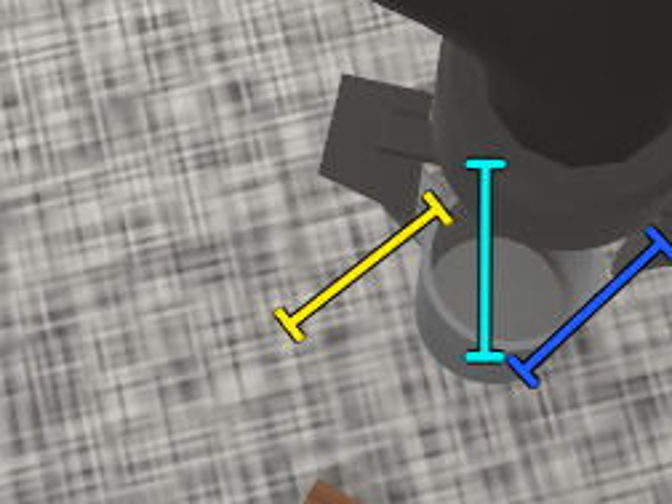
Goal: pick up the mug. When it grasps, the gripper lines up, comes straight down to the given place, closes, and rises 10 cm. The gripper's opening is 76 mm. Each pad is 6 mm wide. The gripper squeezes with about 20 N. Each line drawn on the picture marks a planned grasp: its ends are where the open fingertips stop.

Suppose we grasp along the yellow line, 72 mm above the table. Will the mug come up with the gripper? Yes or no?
No
